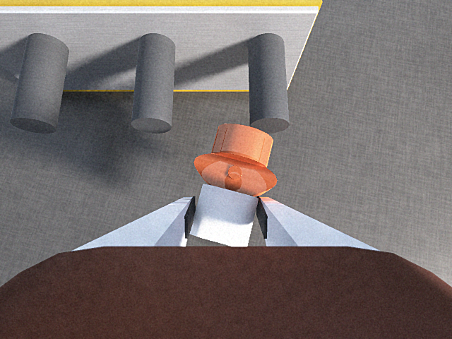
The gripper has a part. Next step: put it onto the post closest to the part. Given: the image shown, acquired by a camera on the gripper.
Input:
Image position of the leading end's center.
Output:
(245, 134)

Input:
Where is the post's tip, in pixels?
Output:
(269, 126)

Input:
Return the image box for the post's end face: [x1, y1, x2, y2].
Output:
[249, 117, 289, 133]

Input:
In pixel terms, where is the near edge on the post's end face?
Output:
(269, 117)

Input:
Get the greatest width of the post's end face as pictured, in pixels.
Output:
39 px

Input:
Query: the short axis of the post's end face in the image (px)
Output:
15 px

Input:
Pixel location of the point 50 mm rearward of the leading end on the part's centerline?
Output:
(224, 214)

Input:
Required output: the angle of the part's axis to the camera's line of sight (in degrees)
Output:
73°

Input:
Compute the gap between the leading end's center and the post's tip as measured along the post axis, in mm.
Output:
6 mm

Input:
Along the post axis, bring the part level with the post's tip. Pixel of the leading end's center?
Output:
(245, 125)

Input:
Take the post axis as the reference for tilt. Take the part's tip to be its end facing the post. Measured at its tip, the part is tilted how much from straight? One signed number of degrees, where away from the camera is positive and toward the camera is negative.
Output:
-4°

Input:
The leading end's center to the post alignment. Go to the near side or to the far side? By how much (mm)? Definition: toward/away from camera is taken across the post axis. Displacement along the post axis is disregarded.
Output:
far side, 2 mm

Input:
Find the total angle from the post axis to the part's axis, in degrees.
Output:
16°

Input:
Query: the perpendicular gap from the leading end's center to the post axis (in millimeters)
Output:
15 mm
